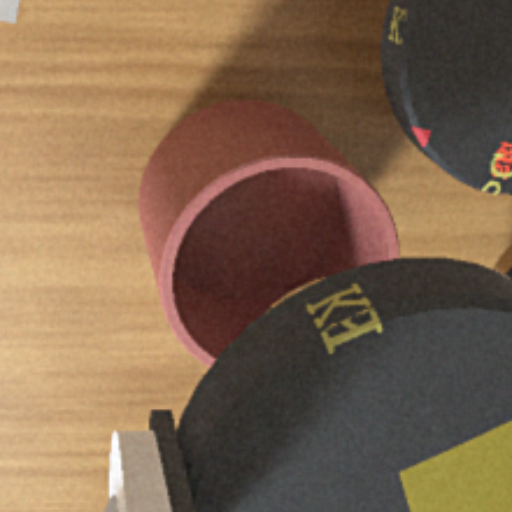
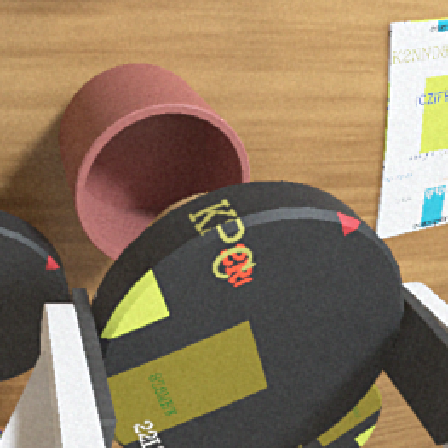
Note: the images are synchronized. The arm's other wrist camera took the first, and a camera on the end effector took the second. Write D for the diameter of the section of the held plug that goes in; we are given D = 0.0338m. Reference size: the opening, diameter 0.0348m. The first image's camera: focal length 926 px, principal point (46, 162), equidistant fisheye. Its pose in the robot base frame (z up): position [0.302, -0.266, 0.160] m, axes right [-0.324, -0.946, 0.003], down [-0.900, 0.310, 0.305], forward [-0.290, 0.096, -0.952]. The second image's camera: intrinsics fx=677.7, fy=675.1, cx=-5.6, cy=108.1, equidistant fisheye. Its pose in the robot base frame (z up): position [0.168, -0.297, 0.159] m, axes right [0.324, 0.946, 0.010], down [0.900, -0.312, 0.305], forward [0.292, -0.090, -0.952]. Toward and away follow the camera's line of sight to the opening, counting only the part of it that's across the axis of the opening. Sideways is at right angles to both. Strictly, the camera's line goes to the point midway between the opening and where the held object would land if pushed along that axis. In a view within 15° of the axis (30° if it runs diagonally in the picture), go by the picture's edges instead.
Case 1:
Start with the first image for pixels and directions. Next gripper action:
It's lined up and straight, so push it straight in.
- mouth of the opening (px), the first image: (283, 275)
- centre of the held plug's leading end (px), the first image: (337, 370)
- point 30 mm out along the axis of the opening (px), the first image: (338, 374)
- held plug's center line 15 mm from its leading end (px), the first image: (372, 437)
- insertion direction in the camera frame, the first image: [0.00, -0.31, 0.95]
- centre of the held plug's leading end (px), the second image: (205, 262)
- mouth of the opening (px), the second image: (165, 191)
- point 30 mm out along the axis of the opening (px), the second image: (206, 264)
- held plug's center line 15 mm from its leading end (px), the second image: (232, 311)
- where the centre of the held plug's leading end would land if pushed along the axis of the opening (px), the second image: (165, 192)
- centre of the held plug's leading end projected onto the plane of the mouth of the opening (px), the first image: (283, 274)
